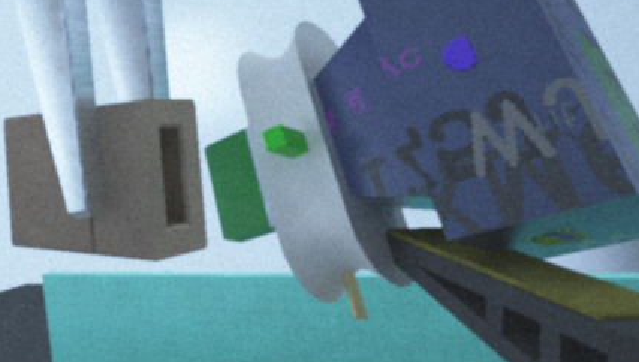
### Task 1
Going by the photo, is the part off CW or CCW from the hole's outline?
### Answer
It's off 14° CW.
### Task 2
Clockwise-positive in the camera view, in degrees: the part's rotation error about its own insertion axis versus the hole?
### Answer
14°
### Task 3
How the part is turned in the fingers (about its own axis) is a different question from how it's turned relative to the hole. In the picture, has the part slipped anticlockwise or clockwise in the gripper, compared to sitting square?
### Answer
clockwise
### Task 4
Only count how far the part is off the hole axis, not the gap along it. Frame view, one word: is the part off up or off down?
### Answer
down
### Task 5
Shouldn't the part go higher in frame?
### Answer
Yes
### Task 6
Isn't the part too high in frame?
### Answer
No
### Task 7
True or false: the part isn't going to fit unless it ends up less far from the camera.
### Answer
False
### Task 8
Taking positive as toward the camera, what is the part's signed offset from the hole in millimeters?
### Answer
+9.0 mm
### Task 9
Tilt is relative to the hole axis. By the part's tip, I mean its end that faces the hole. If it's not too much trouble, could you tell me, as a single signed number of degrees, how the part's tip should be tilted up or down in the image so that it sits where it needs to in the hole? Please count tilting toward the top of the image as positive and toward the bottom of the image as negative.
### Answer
+18°
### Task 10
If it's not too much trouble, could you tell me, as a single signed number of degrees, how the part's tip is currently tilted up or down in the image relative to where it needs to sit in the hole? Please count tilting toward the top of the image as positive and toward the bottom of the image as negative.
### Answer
-18°
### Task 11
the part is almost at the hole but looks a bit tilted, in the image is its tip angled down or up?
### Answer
its tip is angled down.
